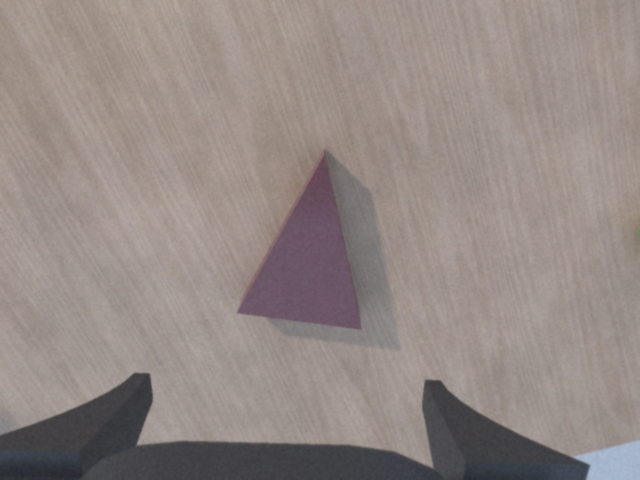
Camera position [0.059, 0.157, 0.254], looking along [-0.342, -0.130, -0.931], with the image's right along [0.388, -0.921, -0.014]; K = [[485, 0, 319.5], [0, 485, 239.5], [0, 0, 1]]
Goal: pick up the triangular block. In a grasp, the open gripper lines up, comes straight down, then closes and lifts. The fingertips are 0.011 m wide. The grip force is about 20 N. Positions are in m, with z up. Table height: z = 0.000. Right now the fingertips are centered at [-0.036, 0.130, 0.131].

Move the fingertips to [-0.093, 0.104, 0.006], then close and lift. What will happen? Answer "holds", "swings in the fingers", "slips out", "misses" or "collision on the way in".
misses

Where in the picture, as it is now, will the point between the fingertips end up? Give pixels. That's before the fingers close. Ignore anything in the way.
[309, 339]

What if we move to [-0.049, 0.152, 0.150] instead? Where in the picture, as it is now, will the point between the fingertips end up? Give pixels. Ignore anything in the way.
[188, 444]

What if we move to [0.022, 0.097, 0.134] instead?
[475, 278]

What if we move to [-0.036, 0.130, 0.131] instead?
[288, 389]

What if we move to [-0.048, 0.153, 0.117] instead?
[214, 368]

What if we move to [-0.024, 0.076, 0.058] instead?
[418, 303]

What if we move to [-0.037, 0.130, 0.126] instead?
[286, 384]
